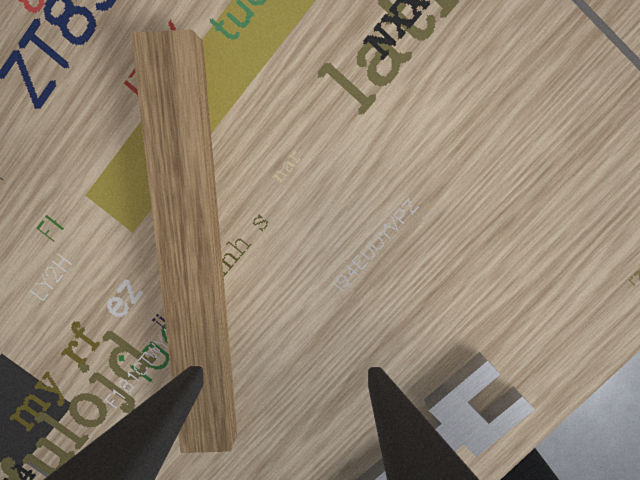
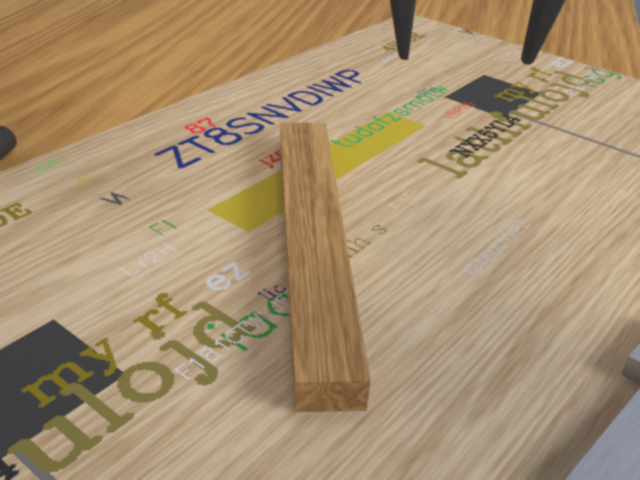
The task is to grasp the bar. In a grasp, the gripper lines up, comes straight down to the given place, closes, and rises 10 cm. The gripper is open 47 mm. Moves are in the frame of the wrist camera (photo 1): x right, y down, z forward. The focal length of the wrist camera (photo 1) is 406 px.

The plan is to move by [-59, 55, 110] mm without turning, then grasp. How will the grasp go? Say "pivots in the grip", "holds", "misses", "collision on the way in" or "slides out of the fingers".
holds

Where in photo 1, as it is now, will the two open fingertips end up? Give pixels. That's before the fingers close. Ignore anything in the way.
[154, 408] and [238, 409]

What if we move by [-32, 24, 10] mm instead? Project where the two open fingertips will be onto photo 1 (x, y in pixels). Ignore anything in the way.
[109, 441] and [259, 442]

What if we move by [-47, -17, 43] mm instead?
[114, 295] and [234, 296]

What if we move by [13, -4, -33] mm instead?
[221, 408] and [451, 409]

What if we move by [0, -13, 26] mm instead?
[225, 312] and [359, 313]

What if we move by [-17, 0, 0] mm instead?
[142, 375] and [307, 376]

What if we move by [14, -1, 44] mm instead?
[272, 335] and [391, 336]

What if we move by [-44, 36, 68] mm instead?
[149, 404] and [253, 405]
